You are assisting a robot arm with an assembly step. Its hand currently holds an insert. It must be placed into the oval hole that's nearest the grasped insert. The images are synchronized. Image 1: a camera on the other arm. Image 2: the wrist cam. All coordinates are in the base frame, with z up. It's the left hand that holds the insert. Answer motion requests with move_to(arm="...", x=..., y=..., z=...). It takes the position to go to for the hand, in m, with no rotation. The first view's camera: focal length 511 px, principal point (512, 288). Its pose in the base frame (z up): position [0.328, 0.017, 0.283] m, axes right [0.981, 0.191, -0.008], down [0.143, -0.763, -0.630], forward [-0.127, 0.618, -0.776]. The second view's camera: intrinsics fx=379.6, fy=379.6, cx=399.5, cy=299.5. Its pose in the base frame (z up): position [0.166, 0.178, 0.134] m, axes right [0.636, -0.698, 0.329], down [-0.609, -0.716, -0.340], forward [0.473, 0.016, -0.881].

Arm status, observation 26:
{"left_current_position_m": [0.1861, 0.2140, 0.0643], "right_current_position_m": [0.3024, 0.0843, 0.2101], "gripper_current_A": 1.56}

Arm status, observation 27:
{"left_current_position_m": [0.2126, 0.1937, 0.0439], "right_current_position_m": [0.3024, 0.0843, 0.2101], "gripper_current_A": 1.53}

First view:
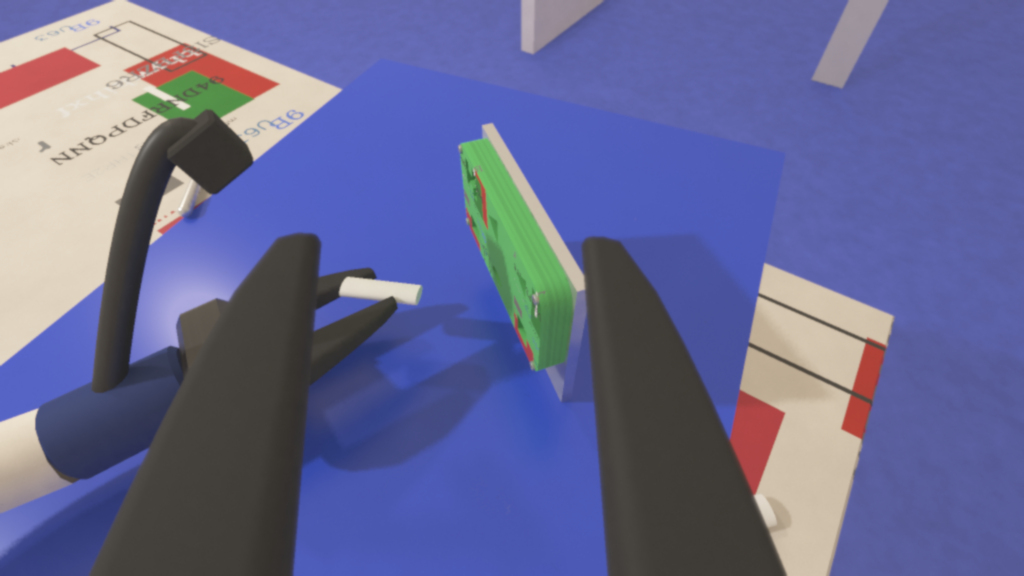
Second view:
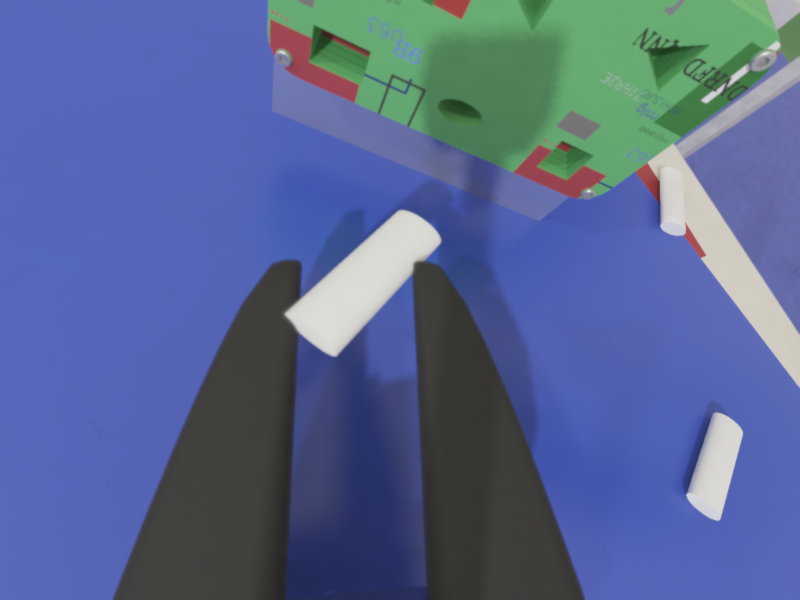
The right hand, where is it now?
[0.3024, 0.0843, 0.2101]
